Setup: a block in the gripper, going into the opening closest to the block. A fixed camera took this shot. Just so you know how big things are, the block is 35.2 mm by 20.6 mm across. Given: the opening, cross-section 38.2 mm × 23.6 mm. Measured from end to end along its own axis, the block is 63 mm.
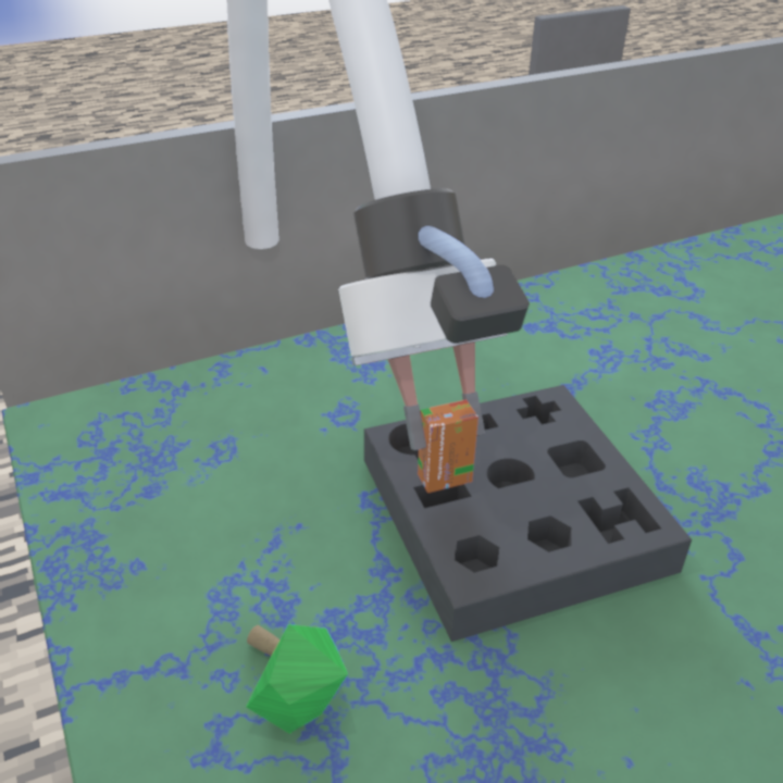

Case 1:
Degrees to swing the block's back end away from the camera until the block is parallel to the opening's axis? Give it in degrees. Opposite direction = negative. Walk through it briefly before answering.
Bottom at (444, 478)
50 mm back along its center line: (448, 427)
If it were straight, that would be at (448, 427)
The difference has a component of 0.4 px away from the camera
At about 0.92 px/mm, that's 0.4 / 0.92 = 0.4 mm
Its back end leans asin(0.4 / 50) = 0° that way
So: 0
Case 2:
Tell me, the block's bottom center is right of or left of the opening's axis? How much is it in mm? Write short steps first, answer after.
Bottom at (444, 478), opening at (442, 491)
Gap along the axis ≈ 13.6 mm
Pushed straight in, it lands at (443, 491)
Its miss has a component of 1.5 px right
Scale that way ≈ 1.33 px/mm
Offset = 1.5 / 1.33 = 1.1 mm
So: Right, 1.1 mm
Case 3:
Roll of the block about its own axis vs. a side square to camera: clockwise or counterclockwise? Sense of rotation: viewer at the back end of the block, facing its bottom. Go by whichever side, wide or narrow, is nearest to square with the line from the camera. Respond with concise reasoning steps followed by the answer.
Across its bottom, its midline runs from (423, 483) to (465, 473)
Square to the camera, that would run from (422, 477) to (467, 480)
So it's rolled about 25° counterclockwise
So: Counterclockwise
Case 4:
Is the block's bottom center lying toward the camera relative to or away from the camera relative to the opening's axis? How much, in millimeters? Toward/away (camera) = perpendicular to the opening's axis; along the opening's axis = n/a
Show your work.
Bottom at (444, 478), opening at (442, 491)
Gap along the axis ≈ 13.6 mm
Pushed straight in, it lands at (443, 491)
Its miss has a component of 0.3 px away from the camera
Scale that way ≈ 0.95 px/mm
Offset = 0.3 / 0.95 = 0.3 mm
So: Away, 0.3 mm
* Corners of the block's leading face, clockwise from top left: (418, 475), (460, 465), (470, 482), (428, 492)
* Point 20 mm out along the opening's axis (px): (443, 472)
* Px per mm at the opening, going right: 1.3
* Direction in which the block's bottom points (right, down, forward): [-0.02, 0.79, 0.61]
